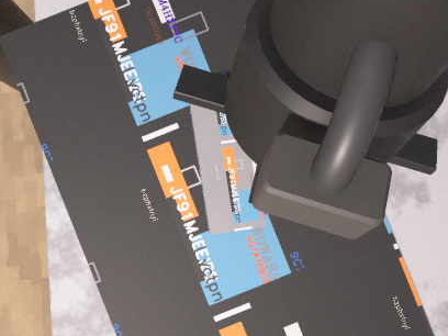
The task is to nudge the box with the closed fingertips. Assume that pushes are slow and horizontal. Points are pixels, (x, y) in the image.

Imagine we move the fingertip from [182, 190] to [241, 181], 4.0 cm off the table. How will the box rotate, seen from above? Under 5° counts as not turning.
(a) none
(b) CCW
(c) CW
b
